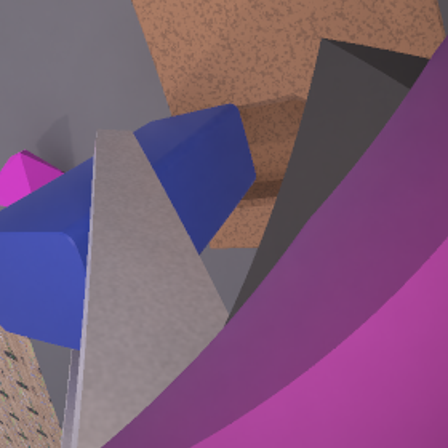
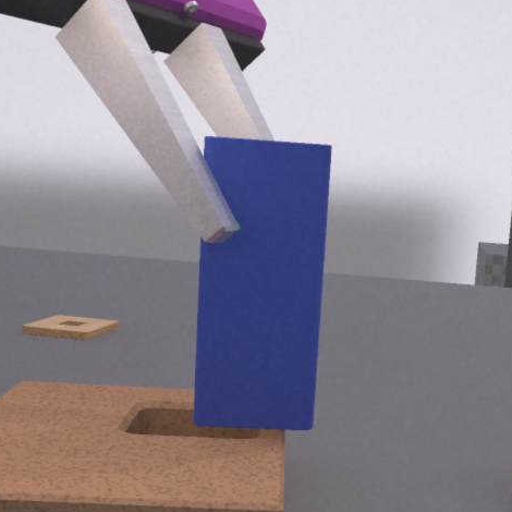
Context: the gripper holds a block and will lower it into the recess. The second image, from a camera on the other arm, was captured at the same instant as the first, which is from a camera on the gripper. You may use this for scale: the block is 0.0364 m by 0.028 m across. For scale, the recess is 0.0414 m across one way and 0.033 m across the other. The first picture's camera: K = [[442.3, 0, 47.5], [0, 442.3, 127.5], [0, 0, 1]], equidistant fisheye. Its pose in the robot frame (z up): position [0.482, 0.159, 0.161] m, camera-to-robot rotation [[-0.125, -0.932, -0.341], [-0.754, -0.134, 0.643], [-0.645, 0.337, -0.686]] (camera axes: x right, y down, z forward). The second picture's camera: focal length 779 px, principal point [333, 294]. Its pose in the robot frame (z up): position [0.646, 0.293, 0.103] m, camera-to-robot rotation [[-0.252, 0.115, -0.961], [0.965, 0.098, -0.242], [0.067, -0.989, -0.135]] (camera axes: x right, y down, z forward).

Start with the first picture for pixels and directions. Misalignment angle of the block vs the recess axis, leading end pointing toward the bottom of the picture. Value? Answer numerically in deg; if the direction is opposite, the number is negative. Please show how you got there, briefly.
Leading end at [200, 151]
50 mm back along its center line: [123, 217]
If it were straight, that would be at [125, 223]
The difference has a component of 5.0 px toward the top of the picture
At about 3.06 px/mm, that's 5.0 / 3.06 = 1.6 mm
Its back end leans asin(1.6 / 50) = 2° that way, so its leading end points toward the bottom of the picture
Final answer: 2

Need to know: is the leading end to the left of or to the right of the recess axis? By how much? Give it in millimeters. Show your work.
Leading end at [200, 151], recess at [258, 156]
Gap along the axis ≈ 4.6 mm
Pushed straight in, it lands at [205, 146]
Its miss has a component of 55.1 px to the left
Scale that way ≈ 2.78 px/mm
Offset = 55.1 / 2.78 = 19.8 mm
Final answer: left, 19.8 mm

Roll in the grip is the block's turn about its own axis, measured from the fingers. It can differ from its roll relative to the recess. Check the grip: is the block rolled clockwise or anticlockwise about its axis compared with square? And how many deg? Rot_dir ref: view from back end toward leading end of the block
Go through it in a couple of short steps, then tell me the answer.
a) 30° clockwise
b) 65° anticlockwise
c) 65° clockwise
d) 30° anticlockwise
Across its leading end, its midline runs from [188, 112] to [210, 188]
Square in the fingers, that would run from [208, 113] to [192, 185]
So it's rolled about 30° anticlockwise
Final answer: d

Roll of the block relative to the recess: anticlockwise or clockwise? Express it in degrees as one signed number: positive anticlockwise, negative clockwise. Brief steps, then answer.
Across its leading end, its midline runs from [188, 112] to [210, 188]
Matched to the recess, that would run from [189, 112] to [210, 188]
So it's rolled about 1° anticlockwise
Final answer: 1

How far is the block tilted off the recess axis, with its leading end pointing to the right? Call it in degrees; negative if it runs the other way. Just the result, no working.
1

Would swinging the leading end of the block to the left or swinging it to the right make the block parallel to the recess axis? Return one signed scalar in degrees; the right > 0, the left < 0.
-1

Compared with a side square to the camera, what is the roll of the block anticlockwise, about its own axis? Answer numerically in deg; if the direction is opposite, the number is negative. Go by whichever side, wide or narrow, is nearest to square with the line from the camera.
-28
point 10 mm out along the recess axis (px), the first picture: [250, 169]
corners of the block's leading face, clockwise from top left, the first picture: [145, 122], [236, 101], [258, 182], [167, 192]
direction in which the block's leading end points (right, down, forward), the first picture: [0.66, -0.30, 0.69]
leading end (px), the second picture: [254, 413]
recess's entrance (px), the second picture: [196, 418]
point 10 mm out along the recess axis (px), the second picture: [197, 388]
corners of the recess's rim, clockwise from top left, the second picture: [141, 401], [262, 407], [258, 437], [121, 431]
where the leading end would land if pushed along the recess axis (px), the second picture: [253, 427]
